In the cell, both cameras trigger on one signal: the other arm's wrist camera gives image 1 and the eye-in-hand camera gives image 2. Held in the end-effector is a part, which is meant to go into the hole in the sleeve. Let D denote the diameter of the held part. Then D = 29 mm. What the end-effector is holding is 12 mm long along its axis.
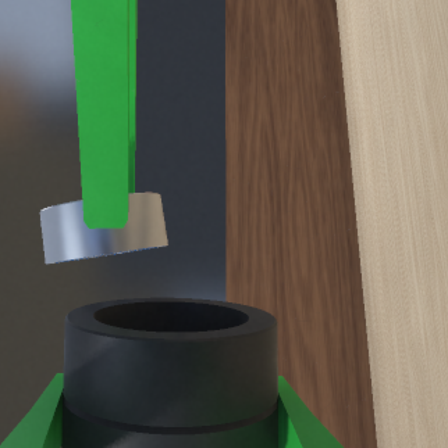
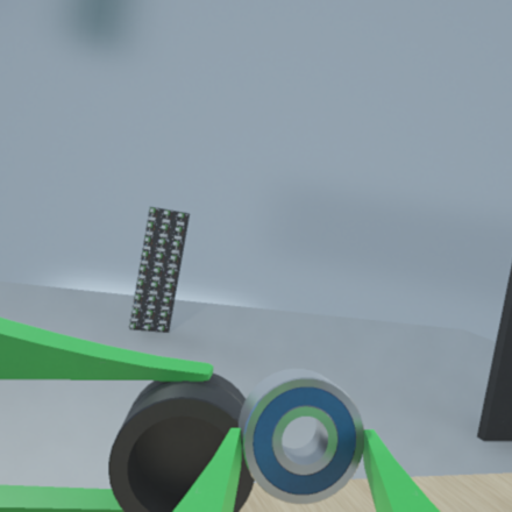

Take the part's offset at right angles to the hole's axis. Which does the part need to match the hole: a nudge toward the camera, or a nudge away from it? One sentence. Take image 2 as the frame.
It needs a nudge away from the camera.
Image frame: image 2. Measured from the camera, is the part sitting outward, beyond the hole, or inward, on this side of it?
Inward
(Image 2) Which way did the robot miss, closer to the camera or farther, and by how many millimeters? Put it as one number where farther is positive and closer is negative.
-15.5 mm
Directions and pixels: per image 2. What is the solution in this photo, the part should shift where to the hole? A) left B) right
A
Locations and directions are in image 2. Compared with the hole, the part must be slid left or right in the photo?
Left
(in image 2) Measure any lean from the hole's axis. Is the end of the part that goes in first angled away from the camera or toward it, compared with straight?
away
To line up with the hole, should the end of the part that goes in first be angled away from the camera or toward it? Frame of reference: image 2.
toward
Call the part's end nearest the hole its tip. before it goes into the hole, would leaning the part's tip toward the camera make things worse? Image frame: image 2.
no
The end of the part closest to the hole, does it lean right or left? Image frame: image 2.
It leans left.
